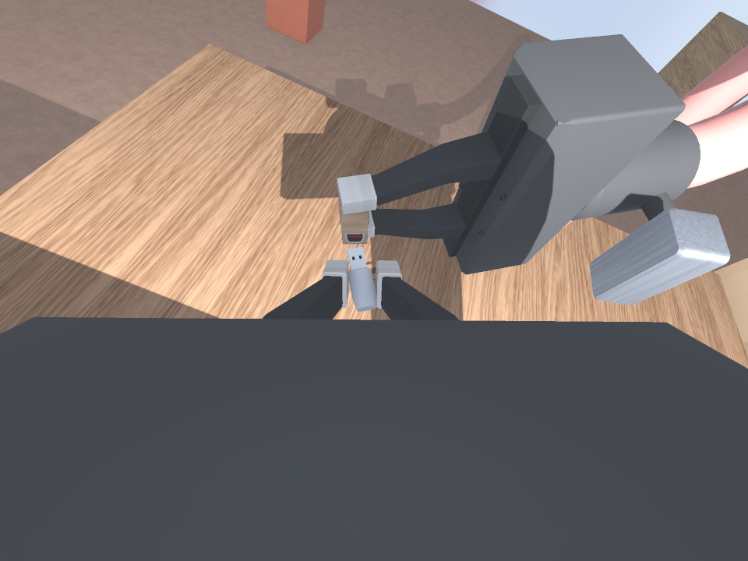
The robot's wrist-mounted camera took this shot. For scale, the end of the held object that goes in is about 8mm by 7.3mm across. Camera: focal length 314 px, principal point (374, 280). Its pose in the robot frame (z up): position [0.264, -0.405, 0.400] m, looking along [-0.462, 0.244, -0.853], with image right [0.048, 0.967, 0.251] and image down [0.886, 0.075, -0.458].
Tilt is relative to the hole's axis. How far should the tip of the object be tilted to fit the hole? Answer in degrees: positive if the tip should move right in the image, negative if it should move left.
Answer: +10.3°
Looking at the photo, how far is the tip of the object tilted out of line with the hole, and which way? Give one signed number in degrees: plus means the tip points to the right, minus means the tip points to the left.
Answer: -10.3°
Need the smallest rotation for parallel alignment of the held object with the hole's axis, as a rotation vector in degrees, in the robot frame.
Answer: [-1, -5, -12]
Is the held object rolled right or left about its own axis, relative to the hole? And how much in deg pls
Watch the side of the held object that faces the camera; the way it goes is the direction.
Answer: Unclear from this view: somewhere between 25.0° left and 5.0° right. I'd look again from closer, or from another side.
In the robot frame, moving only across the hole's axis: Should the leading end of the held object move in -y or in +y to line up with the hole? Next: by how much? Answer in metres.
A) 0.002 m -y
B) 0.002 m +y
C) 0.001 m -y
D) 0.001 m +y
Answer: B
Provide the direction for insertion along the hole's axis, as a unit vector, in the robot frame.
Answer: [-1.00, 0.00, 0.06]
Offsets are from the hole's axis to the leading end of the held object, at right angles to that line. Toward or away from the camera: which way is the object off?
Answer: Toward the camera
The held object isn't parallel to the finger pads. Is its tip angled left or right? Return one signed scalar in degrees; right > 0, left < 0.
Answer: -11.9
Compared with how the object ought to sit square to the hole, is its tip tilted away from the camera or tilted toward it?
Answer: Toward it
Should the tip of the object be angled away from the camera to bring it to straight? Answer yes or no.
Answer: yes
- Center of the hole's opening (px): (354, 237)
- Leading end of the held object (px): (354, 250)
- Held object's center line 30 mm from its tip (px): (366, 305)
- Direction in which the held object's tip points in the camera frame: [-0.20, -0.94, 0.27]
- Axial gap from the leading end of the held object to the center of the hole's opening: 0.012 m
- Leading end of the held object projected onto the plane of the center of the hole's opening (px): (354, 230)
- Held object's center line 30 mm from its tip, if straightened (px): (355, 304)
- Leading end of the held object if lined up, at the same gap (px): (355, 256)
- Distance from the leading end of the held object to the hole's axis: 0.007 m
